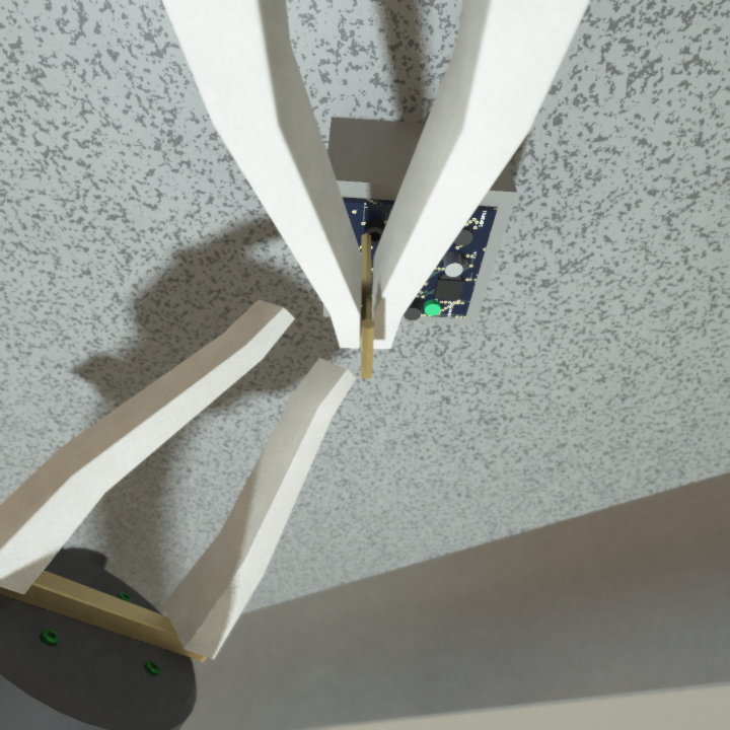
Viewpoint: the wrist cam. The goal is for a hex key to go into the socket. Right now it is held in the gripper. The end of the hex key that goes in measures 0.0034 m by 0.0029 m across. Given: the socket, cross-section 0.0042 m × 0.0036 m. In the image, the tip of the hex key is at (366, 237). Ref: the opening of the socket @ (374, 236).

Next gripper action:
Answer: Tilt the hex key's rear end 4° toward the viewer, pivoting on its leading end. Turn it 3° clockwise, as seen from its rear end. Shift the hex key 2.7 mm to the right and 4.4 mm away from the viewer. Then slide it straight in.
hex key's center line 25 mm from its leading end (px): (366, 294)
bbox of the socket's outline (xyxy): [369, 231, 380, 241]
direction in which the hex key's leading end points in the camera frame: [0.00, -0.80, 0.60]
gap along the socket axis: 6.2 mm
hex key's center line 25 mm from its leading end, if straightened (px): (365, 290)
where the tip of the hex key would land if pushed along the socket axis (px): (366, 225)
